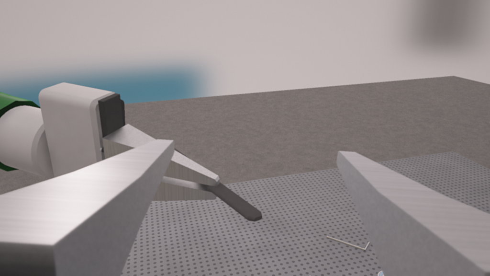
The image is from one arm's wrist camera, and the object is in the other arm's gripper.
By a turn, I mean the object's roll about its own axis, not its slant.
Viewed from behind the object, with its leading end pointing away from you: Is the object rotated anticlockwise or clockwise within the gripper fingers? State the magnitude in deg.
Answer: Anticlockwise, 8.1 degrees
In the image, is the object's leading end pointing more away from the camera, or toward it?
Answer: Toward
